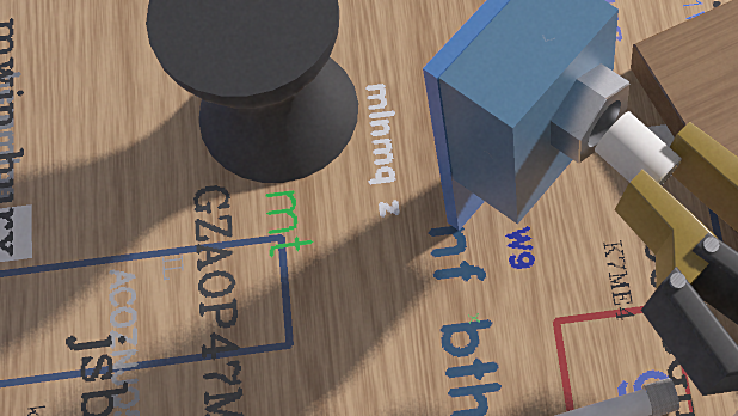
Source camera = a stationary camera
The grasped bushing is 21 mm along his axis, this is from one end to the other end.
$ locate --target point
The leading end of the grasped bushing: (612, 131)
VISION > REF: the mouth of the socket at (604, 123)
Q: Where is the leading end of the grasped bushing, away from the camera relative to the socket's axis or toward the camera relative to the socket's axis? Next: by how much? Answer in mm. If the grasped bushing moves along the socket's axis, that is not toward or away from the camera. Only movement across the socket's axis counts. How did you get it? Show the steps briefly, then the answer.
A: Leading end at (612, 131), socket at (604, 123)
Gap along the axis ≈ 2.7 mm
Pushed straight in, it lands at (604, 126)
Its miss has a component of 1.6 px away from the camera
Scale that way ≈ 0.9 px/mm
Offset = 1.6 / 0.9 = 1.8 mm
Answer: away, 1.8 mm

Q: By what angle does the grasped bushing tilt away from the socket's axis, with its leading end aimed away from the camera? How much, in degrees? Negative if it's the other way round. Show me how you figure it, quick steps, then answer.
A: If it were straight, the grasped bushing would be seen about 75° from end-on
It's seen about 82° from end-on
Its back end leans 82 - 75 = 7° away from the camera, so its leading end points toward the camera
Answer: -7

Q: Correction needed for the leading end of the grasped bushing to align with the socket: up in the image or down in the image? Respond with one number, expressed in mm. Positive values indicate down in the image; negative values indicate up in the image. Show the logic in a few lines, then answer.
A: Leading end at (612, 131), socket at (604, 123)
Gap along the axis ≈ 2.7 mm
Pushed straight in, it lands at (604, 126)
Its miss has a component of 2.3 px down in the image
Scale that way ≈ 3.37 px/mm
Offset = 2.3 / 3.37 = 0.7 mm
Answer: -0.7

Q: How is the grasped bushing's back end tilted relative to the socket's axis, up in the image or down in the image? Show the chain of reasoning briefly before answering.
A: Leading end at (612, 131)
20 mm back along its center line: (661, 175)
If it were straight, that would be at (666, 167)
The difference has a component of 9.5 px down in the image
At about 3.39 px/mm, that's 9.5 / 3.39 = 2.8 mm
Its back end leans asin(2.8 / 20) = 8° that way, so its leading end points up in the image
Answer: down
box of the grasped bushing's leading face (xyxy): [594, 111, 629, 150]
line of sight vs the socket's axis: 74°
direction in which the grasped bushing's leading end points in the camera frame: [-0.73, -0.67, 0.08]
